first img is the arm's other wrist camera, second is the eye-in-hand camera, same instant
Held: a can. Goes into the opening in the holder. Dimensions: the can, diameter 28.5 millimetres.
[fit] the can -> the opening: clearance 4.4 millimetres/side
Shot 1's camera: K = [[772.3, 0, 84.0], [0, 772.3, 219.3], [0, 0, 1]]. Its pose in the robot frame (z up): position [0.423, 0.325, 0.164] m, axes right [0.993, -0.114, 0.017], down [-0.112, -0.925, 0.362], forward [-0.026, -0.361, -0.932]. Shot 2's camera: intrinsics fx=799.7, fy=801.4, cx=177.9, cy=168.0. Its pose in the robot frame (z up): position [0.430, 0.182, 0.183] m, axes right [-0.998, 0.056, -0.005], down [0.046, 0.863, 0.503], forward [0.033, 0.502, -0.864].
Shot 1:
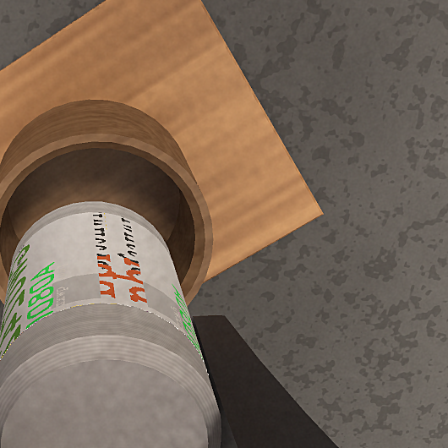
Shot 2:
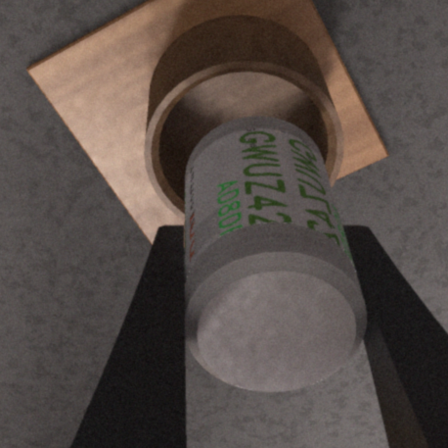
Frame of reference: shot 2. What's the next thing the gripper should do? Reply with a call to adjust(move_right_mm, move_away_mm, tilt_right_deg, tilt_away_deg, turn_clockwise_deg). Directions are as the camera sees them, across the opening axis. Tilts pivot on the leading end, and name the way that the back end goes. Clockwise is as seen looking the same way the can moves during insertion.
adjust(-1.6, 0.7, 0, 0, 0)
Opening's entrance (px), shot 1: [97, 245]
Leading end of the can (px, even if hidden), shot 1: [91, 273]
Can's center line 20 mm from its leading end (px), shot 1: [95, 329]
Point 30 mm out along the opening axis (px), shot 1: [104, 323]
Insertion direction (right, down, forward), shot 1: [-0.02, -0.36, 0.93]
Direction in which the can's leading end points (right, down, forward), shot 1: [-0.02, -0.36, 0.93]
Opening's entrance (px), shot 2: [243, 154]
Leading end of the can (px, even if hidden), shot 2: [254, 173]
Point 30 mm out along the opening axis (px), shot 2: [254, 233]
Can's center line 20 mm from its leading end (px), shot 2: [261, 228]
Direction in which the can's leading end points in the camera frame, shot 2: [0.01, -0.50, 0.86]
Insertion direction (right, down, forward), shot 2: [0.01, -0.50, 0.86]
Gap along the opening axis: 9.9 mm
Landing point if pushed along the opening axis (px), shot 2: [250, 150]
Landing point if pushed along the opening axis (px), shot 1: [90, 250]

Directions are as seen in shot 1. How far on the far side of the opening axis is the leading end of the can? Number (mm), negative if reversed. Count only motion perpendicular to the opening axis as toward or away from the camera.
0.9

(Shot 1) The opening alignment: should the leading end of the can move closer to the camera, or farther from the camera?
Closer
